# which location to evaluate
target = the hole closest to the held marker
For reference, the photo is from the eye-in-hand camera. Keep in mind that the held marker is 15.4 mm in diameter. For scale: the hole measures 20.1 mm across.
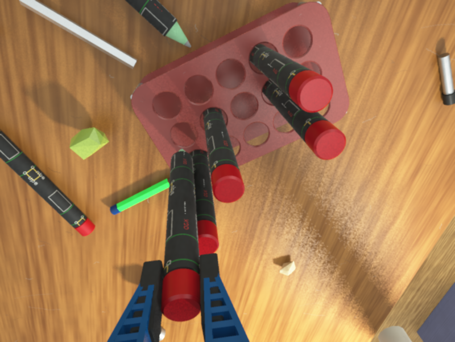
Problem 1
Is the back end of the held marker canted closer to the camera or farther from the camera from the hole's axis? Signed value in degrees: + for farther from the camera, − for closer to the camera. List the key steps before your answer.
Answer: Leading end at (181, 149)
50 mm back along its center line: (181, 184)
If it were straight, that would be at (180, 183)
The difference has a component of 1.1 px farther from the camera
At about 1.4 px/mm, that's 1.1 / 1.4 = 0.8 mm
Its back end leans asin(0.8 / 50) = 1° that way, so its leading end points closer to the camera
Answer: 1
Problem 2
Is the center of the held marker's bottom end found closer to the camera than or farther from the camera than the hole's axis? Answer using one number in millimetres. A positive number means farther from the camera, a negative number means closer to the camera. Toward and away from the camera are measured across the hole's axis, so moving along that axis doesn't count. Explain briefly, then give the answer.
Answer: Leading end at (181, 149), hole at (184, 134)
Gap along the axis ≈ 8.1 mm
Pushed straight in, it lands at (182, 145)
Its miss has a component of 10.2 px farther from the camera
Scale that way ≈ 1.19 px/mm
Offset = 10.2 / 1.19 = 8.6 mm
Answer: 8.6
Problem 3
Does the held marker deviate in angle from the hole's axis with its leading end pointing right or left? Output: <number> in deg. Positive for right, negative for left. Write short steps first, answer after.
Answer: Leading end at (181, 149)
50 mm back along its center line: (181, 184)
If it were straight, that would be at (180, 183)
The difference has a component of 1.8 px right
At about 1.65 px/mm, that's 1.8 / 1.65 = 1.1 mm
Its back end leans asin(1.1 / 50) = 1° that way, so its leading end points left
Answer: -1
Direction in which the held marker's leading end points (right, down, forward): [-0.13, -0.50, 0.86]
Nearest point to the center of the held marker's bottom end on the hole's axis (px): (183, 139)
